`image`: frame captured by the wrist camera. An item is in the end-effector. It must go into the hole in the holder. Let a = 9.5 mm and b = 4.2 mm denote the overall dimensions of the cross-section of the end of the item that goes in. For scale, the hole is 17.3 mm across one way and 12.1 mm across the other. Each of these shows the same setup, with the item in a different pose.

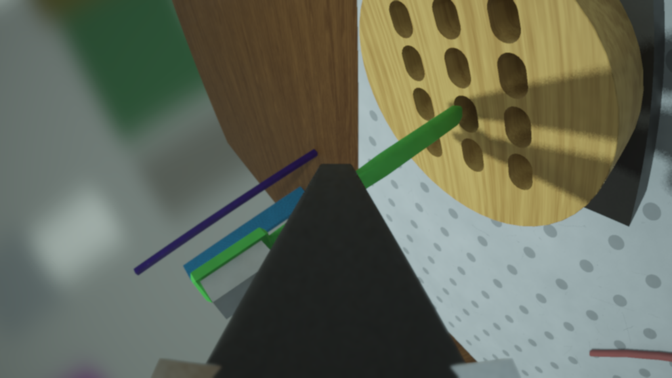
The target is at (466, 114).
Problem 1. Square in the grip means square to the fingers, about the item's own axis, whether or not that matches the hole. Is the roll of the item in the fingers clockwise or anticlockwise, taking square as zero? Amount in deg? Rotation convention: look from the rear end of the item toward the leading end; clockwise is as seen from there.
Clockwise, 7°
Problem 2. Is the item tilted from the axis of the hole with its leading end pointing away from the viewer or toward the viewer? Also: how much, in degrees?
Away, 5°
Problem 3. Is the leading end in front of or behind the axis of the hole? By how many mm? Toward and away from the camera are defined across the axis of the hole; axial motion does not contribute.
Behind, 2.0 mm
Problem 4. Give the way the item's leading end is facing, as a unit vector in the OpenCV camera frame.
[0.76, -0.51, 0.39]
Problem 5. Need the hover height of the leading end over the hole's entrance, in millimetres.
0.4 mm

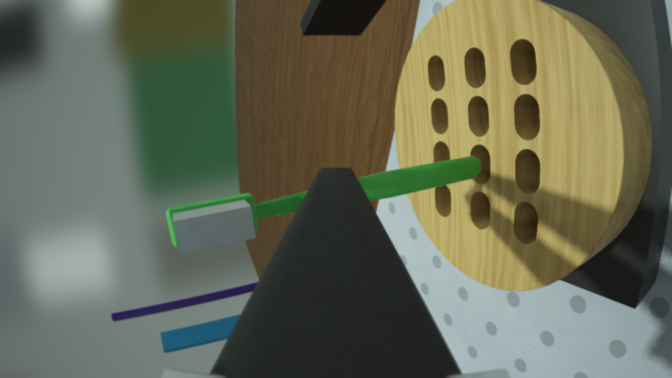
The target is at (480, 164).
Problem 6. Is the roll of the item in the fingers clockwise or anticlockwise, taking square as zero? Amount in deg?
Anticlockwise, 12°
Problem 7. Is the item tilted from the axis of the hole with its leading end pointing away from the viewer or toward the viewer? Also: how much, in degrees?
0°
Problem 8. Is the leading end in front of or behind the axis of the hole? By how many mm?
In front, 1.8 mm
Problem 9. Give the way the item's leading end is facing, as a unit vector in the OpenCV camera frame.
[0.90, -0.17, 0.40]
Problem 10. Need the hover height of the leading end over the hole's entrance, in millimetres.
3.0 mm

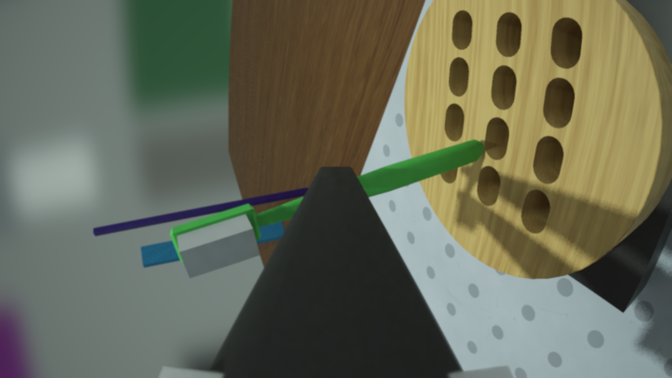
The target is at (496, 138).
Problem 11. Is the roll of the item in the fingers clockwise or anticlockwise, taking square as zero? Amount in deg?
0°
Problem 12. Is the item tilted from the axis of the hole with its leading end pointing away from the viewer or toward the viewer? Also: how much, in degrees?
Toward, 3°
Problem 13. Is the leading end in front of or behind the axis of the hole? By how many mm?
Behind, 8.2 mm
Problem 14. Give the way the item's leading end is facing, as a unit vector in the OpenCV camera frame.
[0.90, -0.28, 0.34]
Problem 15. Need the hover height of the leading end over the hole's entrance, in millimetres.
1.3 mm

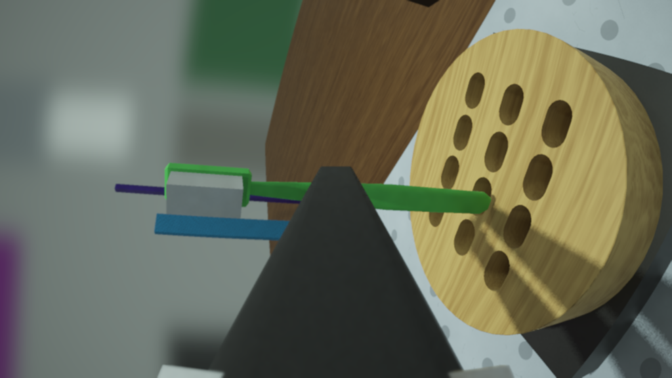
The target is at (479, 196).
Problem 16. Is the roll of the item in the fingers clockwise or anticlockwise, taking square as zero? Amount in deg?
Clockwise, 2°
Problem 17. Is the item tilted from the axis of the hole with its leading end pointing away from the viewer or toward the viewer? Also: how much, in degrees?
0°
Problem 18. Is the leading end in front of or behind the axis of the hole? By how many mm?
In front, 7.5 mm
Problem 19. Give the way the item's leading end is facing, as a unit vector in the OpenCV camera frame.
[0.94, 0.07, 0.33]
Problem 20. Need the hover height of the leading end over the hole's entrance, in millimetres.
2.1 mm

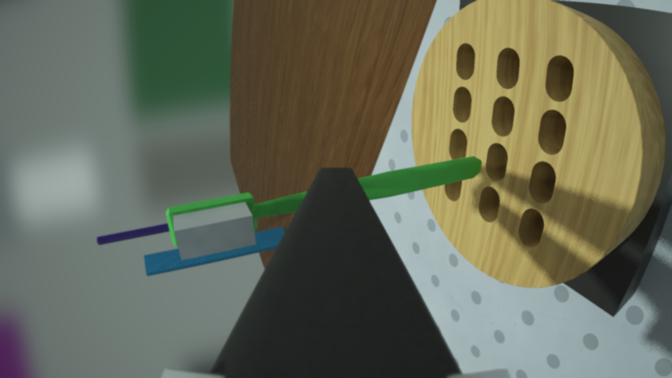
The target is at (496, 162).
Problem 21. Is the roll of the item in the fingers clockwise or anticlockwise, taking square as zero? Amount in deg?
0°
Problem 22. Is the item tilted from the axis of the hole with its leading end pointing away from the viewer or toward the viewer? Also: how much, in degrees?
0°
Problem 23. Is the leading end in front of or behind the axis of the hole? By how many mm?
0.0 mm
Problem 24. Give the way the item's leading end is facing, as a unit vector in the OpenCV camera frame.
[0.90, -0.17, 0.40]
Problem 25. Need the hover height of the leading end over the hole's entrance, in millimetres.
11.5 mm

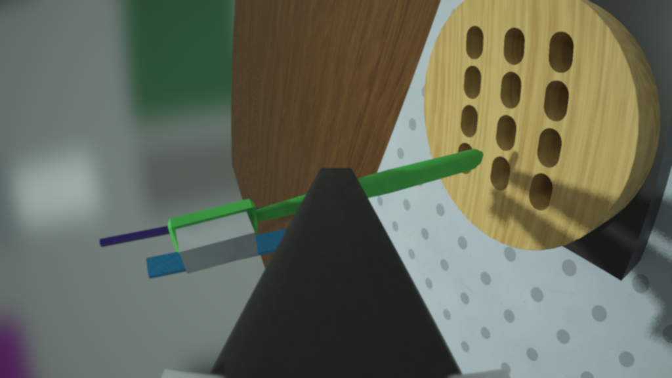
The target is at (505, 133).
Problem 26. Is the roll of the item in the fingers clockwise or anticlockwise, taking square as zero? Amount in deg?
Clockwise, 14°
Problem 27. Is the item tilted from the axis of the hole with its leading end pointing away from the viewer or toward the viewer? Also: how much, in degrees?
Toward, 1°
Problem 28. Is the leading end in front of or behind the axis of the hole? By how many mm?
In front, 5.5 mm
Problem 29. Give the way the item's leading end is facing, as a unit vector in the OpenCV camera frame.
[0.90, -0.23, 0.37]
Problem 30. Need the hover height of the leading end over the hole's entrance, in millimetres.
26.8 mm

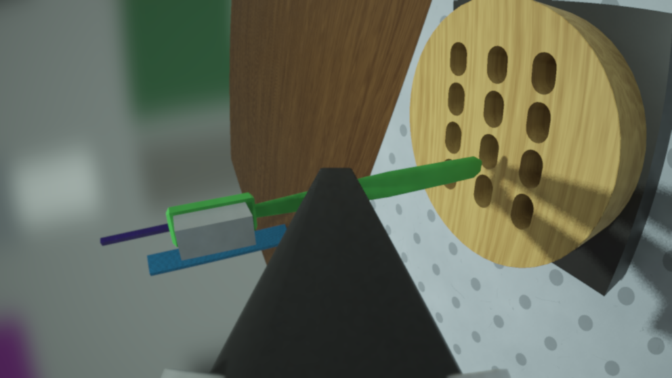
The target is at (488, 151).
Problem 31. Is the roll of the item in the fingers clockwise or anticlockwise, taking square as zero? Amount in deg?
0°
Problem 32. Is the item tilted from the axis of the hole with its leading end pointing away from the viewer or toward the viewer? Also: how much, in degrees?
0°
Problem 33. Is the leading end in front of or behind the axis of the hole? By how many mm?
In front, 10.3 mm
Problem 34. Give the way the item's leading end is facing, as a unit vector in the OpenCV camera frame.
[0.90, -0.17, 0.40]
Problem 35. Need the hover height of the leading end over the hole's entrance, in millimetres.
19.3 mm

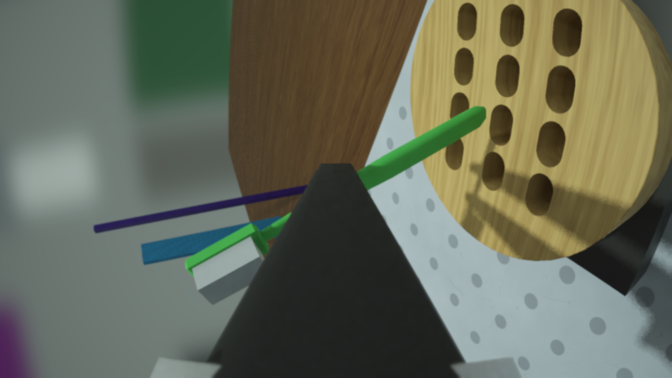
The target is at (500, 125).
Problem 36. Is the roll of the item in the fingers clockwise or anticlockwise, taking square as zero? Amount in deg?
Clockwise, 12°
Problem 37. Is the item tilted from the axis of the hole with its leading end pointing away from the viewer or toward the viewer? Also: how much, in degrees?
Toward, 9°
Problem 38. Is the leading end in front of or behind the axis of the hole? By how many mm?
In front, 1.6 mm
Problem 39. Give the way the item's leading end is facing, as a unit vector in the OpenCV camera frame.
[0.86, -0.48, 0.19]
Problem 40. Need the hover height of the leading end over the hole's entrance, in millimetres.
11.7 mm
